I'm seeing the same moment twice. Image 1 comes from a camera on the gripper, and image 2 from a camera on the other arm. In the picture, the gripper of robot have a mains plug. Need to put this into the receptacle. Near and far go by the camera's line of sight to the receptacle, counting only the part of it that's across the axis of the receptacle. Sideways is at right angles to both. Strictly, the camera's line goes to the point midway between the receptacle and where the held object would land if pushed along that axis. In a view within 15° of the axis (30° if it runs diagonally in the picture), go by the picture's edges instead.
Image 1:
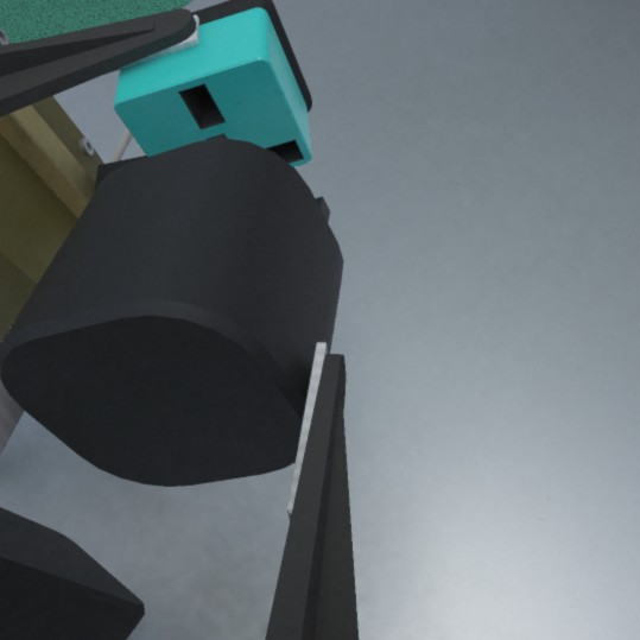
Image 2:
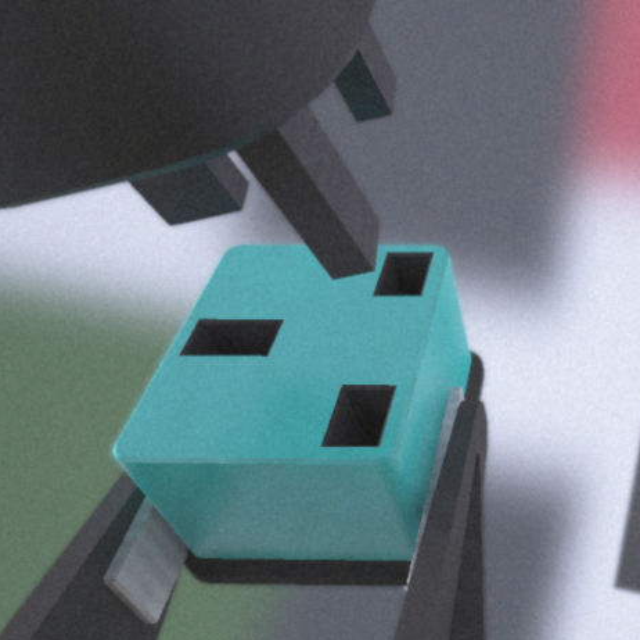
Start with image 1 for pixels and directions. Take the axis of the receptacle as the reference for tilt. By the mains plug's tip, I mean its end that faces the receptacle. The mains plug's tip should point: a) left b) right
a

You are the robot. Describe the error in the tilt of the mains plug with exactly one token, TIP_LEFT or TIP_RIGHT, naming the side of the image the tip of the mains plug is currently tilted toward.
TIP_RIGHT

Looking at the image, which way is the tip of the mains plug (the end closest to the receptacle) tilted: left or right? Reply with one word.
right

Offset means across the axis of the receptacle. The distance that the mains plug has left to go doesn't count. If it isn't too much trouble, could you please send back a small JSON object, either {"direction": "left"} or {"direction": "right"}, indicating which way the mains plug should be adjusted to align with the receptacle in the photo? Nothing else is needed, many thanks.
{"direction": "left"}

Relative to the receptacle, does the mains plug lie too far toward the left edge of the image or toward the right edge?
It lies too far toward the right edge.

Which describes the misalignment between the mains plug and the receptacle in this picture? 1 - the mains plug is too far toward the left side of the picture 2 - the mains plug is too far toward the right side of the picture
2

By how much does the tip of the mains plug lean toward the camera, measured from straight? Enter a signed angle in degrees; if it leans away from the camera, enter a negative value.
-6°

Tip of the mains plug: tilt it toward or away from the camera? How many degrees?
Toward, 6°

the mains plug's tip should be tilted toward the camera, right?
yes

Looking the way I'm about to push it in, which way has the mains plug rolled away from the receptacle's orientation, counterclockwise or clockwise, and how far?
Counterclockwise, 6°.
